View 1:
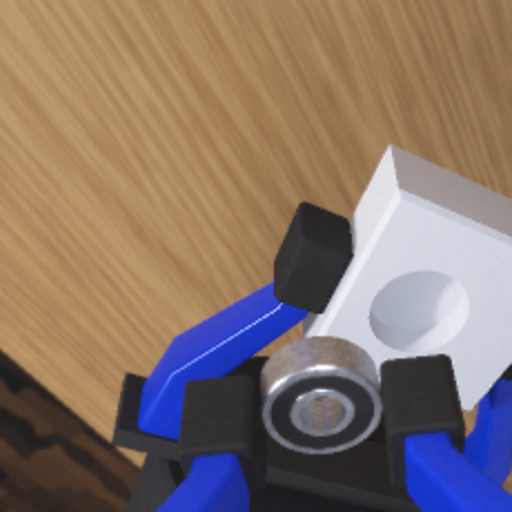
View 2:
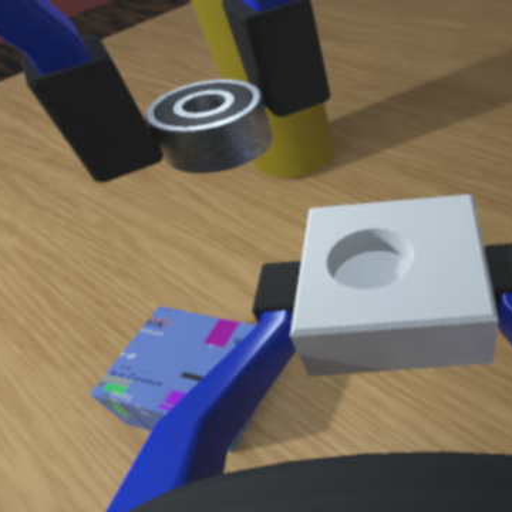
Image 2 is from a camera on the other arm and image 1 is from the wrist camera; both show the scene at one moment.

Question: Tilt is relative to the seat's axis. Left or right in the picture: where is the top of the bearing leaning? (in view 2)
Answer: Right
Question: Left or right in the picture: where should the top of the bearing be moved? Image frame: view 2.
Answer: Left
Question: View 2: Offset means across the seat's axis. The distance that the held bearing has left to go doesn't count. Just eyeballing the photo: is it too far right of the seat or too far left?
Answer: It's too far left.
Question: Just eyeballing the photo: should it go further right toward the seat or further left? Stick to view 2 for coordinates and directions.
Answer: It should go further right.
